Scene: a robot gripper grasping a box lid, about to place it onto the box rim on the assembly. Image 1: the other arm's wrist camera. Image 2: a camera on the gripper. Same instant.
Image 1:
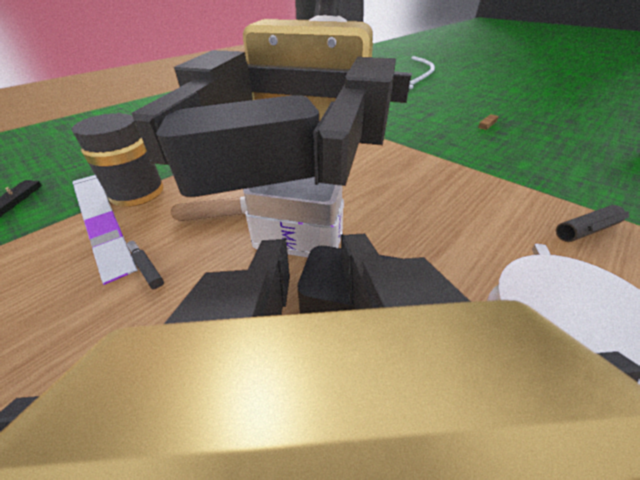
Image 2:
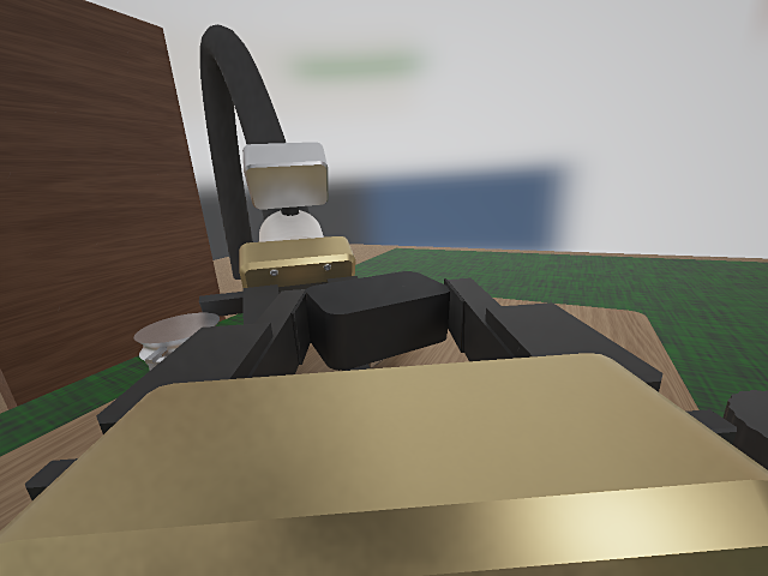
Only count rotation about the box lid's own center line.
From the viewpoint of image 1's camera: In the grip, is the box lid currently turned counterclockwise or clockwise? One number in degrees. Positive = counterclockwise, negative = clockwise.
26.7
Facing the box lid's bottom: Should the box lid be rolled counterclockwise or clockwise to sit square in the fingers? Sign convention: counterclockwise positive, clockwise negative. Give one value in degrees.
26.7
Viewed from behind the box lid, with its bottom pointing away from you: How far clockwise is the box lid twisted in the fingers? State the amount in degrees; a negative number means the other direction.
-26.7
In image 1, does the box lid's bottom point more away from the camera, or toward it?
away
